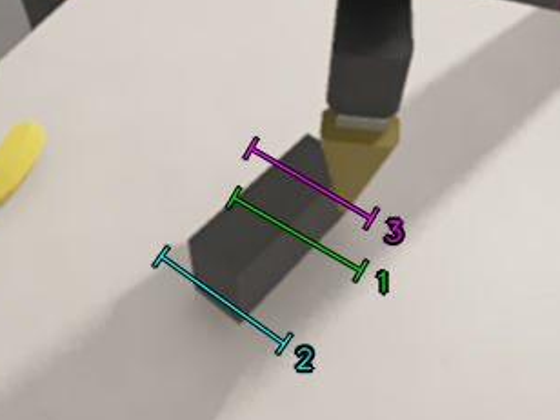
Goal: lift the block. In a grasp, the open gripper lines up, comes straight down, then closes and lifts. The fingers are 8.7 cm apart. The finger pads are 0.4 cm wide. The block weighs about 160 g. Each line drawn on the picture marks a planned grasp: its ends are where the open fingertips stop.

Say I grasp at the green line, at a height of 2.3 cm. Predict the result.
It's held firmly, and lifts cleanly.
